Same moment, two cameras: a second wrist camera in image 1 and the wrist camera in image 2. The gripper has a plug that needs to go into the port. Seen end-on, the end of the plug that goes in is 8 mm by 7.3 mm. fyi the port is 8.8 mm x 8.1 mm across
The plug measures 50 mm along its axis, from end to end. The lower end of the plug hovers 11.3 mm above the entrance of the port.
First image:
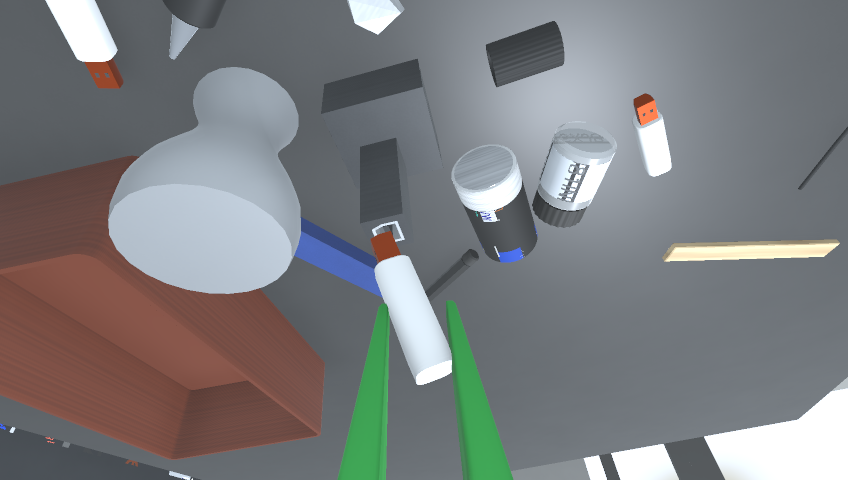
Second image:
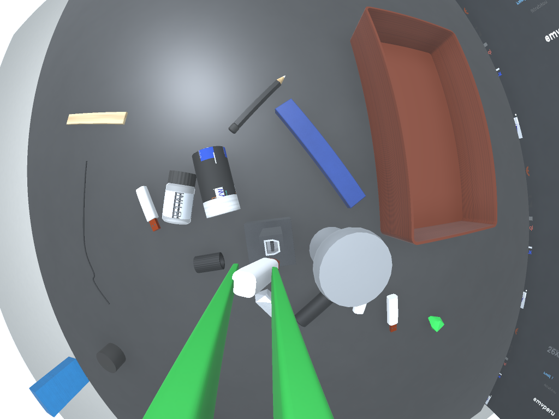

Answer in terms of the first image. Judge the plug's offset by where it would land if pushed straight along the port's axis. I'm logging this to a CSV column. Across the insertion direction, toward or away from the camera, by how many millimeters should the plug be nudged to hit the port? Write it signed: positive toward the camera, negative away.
-8.9
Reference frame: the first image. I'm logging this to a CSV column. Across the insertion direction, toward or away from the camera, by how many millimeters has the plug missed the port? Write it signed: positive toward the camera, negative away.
8.9
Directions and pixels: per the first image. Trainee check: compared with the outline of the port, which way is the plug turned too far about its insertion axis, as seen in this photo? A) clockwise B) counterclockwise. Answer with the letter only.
A
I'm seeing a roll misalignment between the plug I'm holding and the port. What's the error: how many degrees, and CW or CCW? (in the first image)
13° CW
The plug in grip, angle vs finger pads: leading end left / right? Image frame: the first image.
left
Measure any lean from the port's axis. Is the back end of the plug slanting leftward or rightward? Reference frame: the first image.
It slants rightward.
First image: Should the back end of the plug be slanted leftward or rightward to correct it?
It should be slanted leftward.
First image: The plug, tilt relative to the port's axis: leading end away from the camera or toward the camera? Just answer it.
toward
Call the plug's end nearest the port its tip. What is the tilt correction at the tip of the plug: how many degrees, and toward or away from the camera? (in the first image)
3° away from the camera
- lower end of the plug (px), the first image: [380, 240]
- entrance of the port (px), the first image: [387, 233]
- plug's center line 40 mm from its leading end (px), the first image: [423, 342]
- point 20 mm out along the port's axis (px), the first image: [390, 276]
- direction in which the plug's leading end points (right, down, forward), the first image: [-0.36, -0.74, 0.56]
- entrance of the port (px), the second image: [272, 247]
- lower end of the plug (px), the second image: [274, 264]
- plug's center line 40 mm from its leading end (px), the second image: [251, 279]
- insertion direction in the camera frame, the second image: [-0.02, -0.04, 1.00]
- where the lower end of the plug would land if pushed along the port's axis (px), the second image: [274, 260]
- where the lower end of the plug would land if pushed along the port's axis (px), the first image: [380, 217]
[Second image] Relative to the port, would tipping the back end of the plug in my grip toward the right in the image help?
Yes
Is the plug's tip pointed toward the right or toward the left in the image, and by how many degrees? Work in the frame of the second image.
Toward the right, 15°
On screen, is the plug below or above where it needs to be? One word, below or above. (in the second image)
below
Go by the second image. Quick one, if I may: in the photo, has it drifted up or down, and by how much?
Down, 9.2 mm
